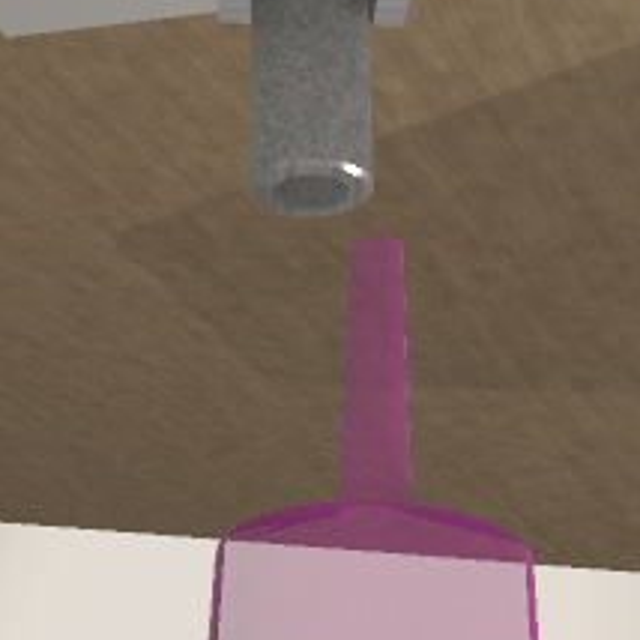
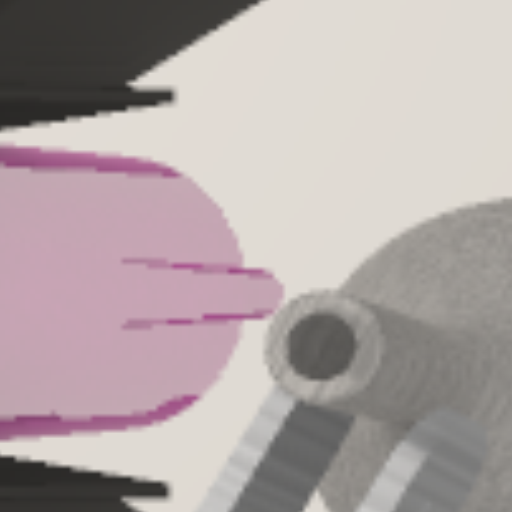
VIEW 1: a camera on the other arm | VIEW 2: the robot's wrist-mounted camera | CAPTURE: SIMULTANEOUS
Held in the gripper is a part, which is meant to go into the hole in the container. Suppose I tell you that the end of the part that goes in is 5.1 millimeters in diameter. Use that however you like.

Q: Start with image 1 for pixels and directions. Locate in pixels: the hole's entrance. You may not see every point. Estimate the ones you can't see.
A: (311, 192)
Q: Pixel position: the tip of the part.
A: (375, 249)
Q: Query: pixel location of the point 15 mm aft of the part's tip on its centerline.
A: (374, 434)
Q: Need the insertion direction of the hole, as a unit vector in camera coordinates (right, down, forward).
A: [0.00, -0.84, 0.54]
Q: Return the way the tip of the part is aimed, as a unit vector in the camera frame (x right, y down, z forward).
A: [0.05, -0.76, 0.65]
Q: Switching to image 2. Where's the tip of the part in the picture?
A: (258, 294)
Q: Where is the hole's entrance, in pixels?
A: (320, 346)
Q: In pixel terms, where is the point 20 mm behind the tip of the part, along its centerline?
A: (138, 293)
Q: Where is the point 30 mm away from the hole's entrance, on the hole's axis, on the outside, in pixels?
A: (145, 293)
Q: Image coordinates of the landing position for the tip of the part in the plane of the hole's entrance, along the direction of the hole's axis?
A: (278, 300)
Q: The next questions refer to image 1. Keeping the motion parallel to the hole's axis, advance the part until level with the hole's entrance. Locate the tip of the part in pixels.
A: (374, 204)
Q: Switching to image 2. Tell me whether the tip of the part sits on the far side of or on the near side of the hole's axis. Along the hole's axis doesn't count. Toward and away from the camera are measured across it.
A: far side
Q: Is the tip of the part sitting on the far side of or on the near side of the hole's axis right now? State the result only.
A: far side
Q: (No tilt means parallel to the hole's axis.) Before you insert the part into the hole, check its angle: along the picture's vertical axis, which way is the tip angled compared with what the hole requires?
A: Up
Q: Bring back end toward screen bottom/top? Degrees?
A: Toward screen top, 8.0°
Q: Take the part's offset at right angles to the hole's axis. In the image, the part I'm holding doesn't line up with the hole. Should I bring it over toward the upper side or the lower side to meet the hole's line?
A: lower
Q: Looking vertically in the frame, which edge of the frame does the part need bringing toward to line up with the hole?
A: The bottom edge
